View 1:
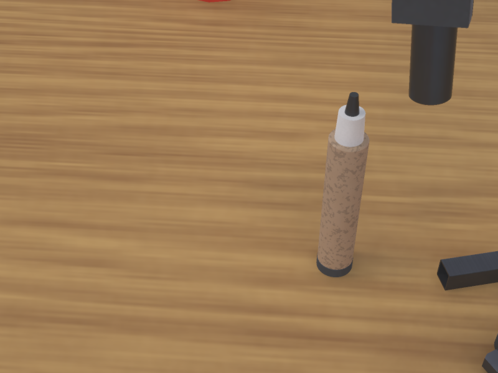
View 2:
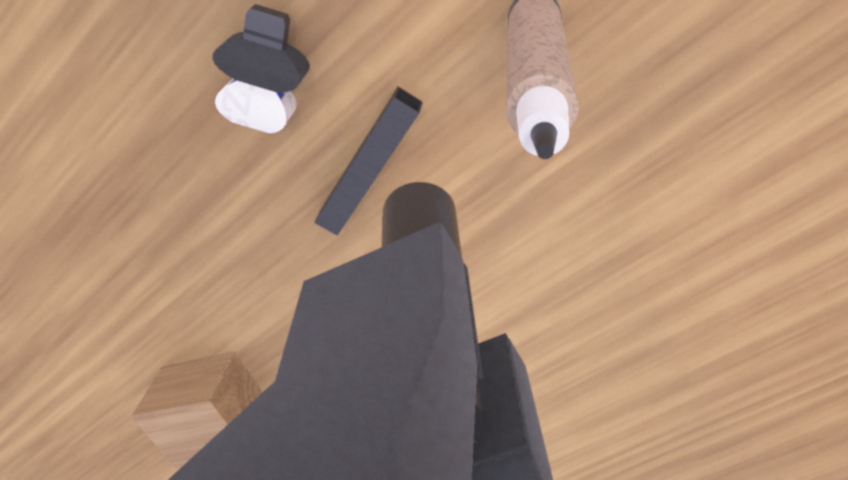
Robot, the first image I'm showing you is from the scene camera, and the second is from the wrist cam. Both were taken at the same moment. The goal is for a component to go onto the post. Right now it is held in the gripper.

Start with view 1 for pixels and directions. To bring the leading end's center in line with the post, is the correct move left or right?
Left
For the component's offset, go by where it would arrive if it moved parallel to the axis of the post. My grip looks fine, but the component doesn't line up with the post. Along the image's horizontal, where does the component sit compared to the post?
To the right of it.
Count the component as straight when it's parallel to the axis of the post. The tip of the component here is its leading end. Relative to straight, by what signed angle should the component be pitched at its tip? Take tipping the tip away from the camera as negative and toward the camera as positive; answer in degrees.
-6°
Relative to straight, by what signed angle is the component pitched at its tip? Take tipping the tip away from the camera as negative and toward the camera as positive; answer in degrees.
+6°
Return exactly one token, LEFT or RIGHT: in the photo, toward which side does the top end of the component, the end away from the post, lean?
LEFT
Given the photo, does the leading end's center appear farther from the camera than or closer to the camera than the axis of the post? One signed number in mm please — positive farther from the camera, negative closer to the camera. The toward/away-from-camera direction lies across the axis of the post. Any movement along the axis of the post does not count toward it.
-4
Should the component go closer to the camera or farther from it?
Farther
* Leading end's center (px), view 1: [430, 95]
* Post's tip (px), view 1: [354, 94]
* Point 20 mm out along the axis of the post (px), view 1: [359, 46]
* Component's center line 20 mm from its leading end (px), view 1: [433, 41]
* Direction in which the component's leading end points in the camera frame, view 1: [0.09, 0.81, 0.58]
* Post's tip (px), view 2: [545, 151]
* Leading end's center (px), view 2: [419, 212]
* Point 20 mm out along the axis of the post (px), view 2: [549, 205]
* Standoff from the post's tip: 6 mm
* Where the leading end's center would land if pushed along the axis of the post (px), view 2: [422, 196]
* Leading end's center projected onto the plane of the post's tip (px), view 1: [426, 110]
